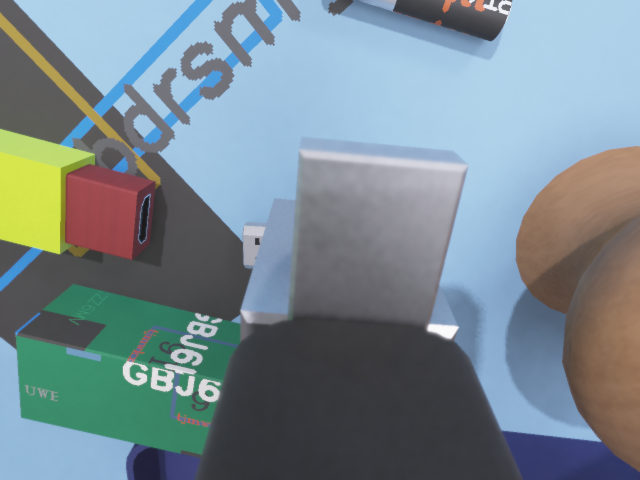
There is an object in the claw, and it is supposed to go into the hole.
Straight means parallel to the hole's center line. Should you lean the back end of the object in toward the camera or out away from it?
away

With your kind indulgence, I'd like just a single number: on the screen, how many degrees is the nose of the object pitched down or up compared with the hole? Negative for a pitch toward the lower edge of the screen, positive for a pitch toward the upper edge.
-11°

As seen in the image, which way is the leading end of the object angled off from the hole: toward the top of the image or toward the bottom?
bottom
